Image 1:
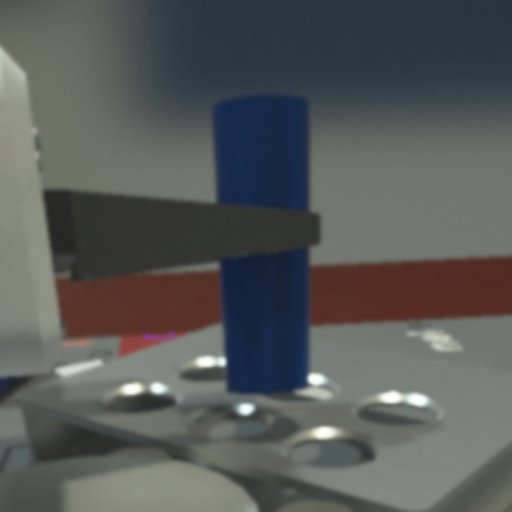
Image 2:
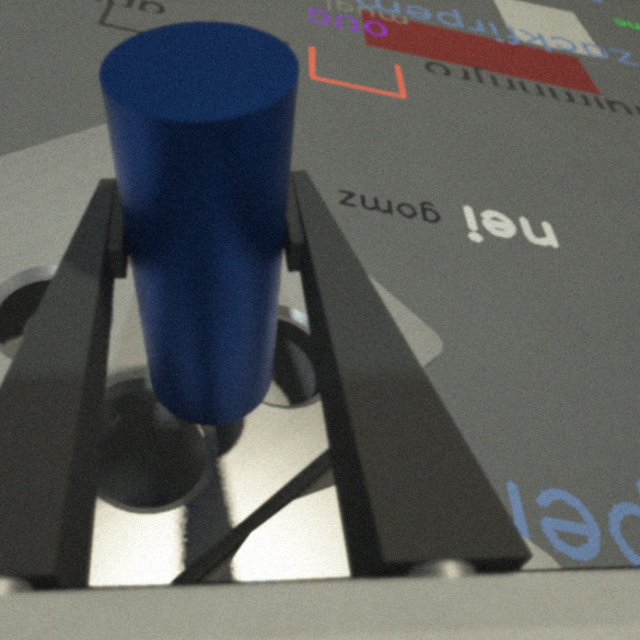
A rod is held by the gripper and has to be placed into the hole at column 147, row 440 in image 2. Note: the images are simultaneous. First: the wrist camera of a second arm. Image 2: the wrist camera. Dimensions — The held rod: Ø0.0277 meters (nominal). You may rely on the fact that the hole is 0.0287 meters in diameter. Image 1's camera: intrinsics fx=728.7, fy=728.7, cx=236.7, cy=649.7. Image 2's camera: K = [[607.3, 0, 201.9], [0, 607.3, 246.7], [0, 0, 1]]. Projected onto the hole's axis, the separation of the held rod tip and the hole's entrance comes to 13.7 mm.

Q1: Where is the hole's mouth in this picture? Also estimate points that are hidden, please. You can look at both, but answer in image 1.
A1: (227,421)

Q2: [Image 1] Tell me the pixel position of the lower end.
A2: (267,388)

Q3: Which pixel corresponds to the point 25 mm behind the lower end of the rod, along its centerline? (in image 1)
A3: (265,304)

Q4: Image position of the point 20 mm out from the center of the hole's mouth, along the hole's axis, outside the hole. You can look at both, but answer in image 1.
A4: (225,361)

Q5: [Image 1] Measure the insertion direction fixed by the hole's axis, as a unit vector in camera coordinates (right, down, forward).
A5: [0.03, 0.80, 0.61]

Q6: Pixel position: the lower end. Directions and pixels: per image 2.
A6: (210,369)

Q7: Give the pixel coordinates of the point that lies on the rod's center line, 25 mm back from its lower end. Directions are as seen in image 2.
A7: (208,298)

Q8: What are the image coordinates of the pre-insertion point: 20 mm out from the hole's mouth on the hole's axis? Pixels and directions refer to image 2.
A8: (156,396)

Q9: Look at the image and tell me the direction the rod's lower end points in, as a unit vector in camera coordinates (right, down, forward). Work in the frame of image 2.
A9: [0.03, 0.70, 0.71]

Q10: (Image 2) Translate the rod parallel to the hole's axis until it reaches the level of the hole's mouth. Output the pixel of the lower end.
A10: (201,400)

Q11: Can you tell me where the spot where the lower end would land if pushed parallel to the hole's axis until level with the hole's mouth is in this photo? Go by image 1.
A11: (267,430)

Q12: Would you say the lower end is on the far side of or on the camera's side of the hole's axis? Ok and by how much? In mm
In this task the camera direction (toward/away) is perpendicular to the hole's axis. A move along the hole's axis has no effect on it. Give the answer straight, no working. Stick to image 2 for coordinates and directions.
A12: 13.7 mm to the far side

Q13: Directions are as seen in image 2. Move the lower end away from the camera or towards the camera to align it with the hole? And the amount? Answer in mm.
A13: 13.7 mm towards

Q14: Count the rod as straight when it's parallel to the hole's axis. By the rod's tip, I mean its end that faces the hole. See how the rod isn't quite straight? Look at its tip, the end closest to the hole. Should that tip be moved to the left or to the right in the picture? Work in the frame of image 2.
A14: Left

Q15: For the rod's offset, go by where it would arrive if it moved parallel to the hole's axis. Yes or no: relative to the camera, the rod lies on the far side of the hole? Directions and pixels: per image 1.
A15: No

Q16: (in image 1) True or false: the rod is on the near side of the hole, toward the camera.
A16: True

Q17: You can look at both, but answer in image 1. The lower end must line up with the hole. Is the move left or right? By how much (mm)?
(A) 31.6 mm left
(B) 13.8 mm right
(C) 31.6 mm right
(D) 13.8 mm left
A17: D

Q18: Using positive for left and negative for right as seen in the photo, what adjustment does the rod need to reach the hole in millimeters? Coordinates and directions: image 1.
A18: +13.8 mm
